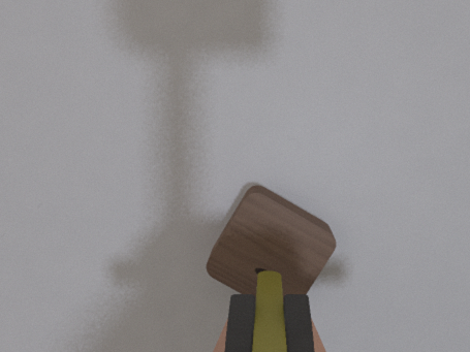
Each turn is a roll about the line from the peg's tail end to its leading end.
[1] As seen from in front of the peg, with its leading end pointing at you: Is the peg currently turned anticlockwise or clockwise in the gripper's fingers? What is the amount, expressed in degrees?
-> Anticlockwise, 3°
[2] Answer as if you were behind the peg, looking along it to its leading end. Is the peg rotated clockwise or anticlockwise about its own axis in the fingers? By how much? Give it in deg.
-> Clockwise, 3°
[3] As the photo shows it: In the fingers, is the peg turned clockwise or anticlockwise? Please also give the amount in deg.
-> Clockwise, 3°
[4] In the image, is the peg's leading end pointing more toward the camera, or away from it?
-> Away
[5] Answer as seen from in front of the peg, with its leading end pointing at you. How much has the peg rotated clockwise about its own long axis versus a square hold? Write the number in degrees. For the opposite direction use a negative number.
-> -3
